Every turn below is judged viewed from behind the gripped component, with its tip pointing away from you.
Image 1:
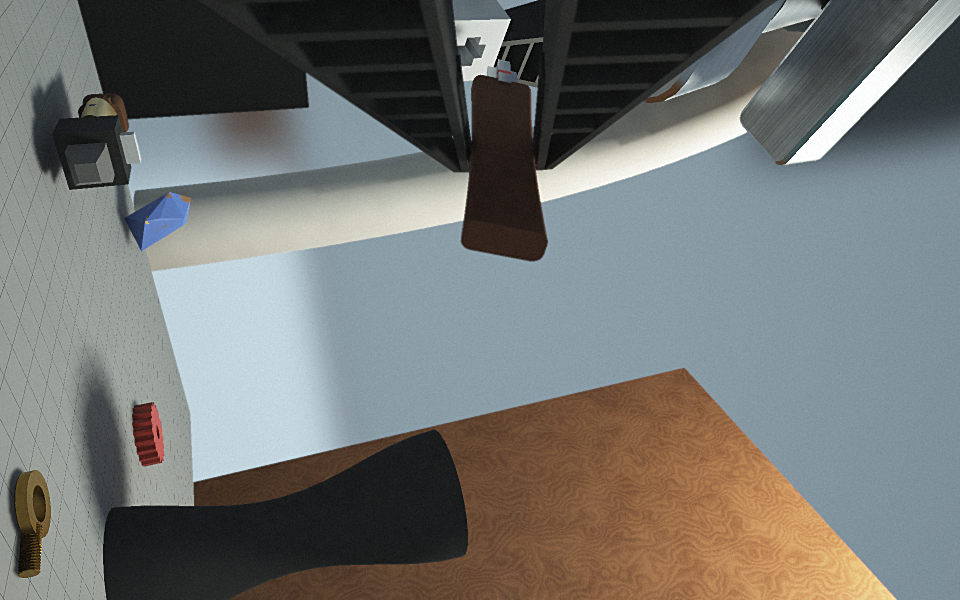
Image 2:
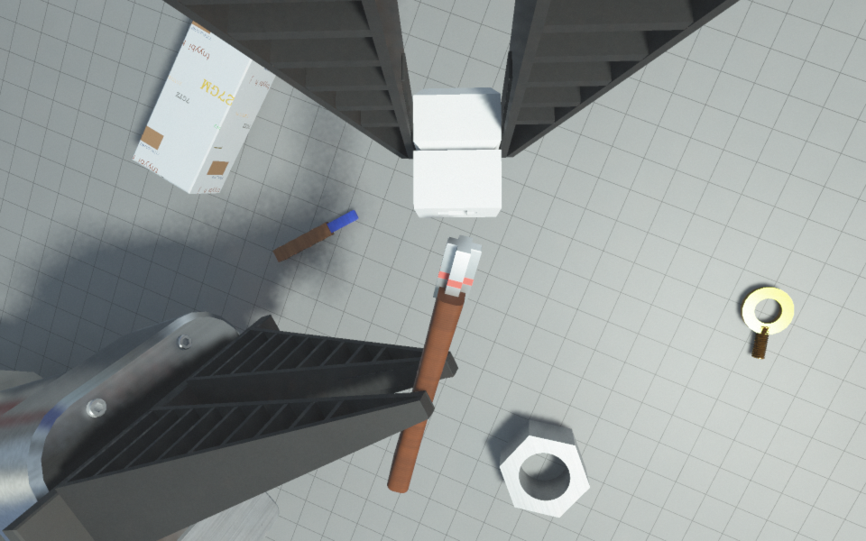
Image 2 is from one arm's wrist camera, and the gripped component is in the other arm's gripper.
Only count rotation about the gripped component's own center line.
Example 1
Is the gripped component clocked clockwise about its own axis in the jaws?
Yes

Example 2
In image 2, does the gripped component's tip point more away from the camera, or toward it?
Toward

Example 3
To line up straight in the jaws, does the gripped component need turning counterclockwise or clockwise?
Counterclockwise
